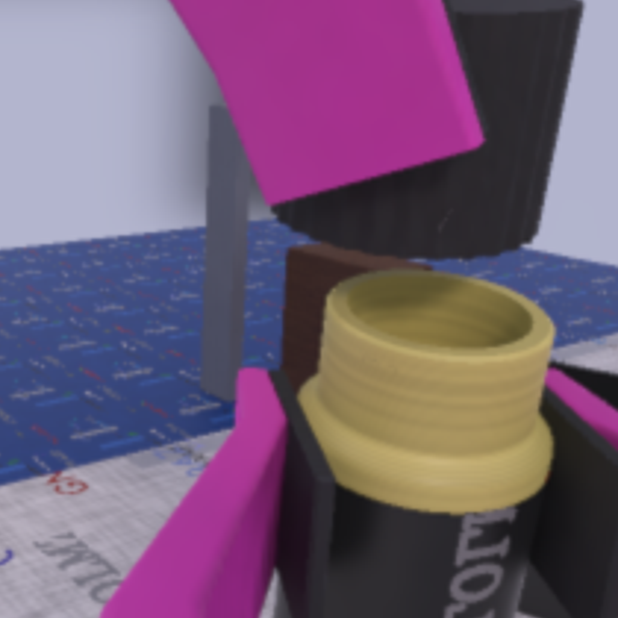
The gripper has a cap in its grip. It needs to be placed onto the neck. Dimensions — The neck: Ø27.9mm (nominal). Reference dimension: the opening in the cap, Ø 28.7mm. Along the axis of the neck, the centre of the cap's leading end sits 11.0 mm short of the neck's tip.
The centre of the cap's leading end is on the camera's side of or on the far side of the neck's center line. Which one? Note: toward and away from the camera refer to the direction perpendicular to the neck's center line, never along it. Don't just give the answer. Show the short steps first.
Leading end at [399, 213], neck at [437, 308]
Gap along the axis ≈ 11.0 mm
Pushed straight on, it lands at [388, 291]
Its miss has a component of 10.1 px away from the camera
Scale that way ≈ 2.94 px/mm
Offset = 10.1 / 2.94 = 3.4 mm
Answer: Far side

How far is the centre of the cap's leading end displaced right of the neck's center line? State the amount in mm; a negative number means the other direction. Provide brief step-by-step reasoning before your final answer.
Leading end at [399, 213], neck at [437, 308]
Gap along the axis ≈ 11.0 mm
Pushed straight on, it lands at [388, 291]
Its miss has a component of 51.0 px left
Scale that way ≈ 8.01 px/mm
Offset = 51.0 / 8.01 = 6.4 mm
Answer: -6.4

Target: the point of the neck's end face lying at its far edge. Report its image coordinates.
[440, 271]

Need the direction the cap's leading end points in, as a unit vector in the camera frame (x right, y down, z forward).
[0.00, 0.91, 0.41]

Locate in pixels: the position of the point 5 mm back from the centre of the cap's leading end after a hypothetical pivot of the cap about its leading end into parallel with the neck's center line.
[404, 176]

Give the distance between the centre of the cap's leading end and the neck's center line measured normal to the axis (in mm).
7.2 mm
